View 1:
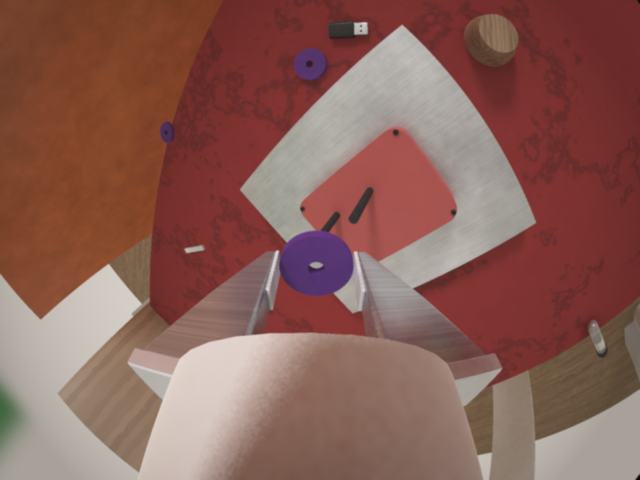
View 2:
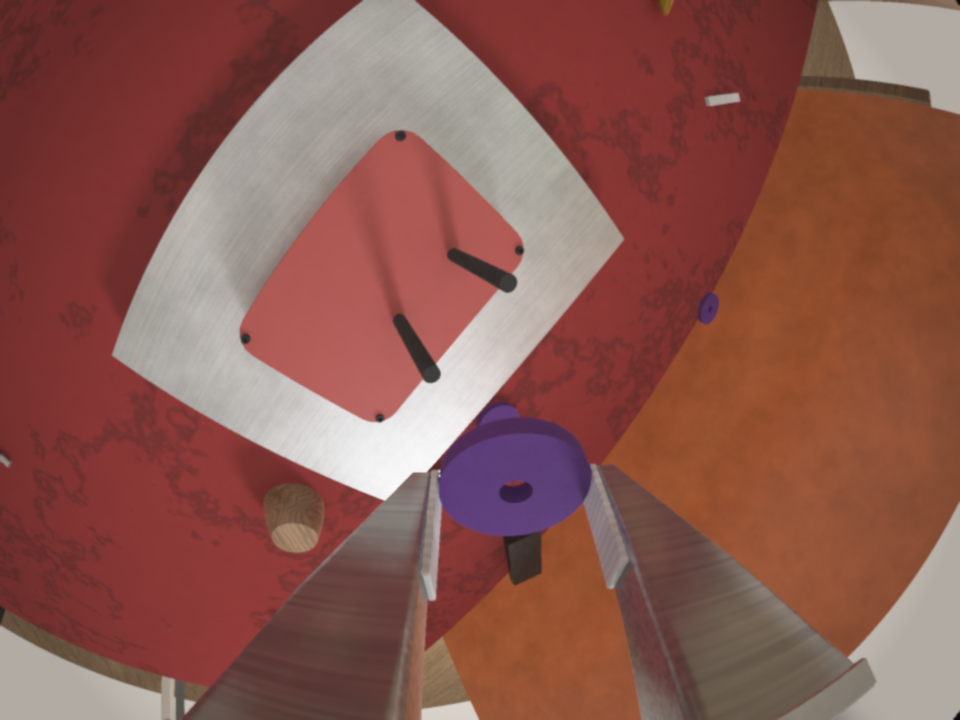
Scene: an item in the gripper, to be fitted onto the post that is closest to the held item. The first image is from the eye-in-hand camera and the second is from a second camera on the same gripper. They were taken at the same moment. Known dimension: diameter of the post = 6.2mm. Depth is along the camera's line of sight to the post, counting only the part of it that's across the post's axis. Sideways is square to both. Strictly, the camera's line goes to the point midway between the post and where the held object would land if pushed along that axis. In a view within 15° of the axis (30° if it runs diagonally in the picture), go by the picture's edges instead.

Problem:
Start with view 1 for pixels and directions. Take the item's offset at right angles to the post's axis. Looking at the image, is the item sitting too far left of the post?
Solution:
Yes

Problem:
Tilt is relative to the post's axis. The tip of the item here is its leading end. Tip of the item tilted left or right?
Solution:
Left

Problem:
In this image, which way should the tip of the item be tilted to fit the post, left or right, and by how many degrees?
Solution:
Right, 20.9 degrees

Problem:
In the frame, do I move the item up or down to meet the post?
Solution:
down
